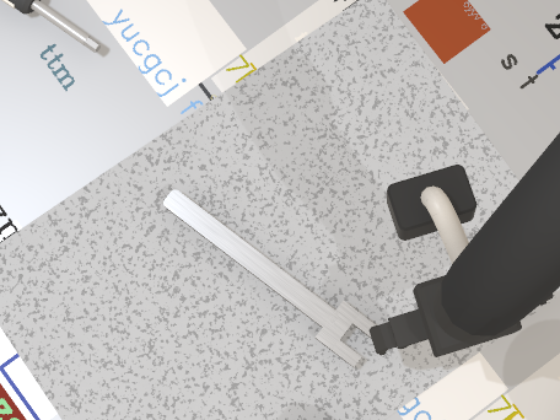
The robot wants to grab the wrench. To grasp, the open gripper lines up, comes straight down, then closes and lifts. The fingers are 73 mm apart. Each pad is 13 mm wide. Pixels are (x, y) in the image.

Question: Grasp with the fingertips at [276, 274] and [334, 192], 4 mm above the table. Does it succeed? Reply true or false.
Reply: false
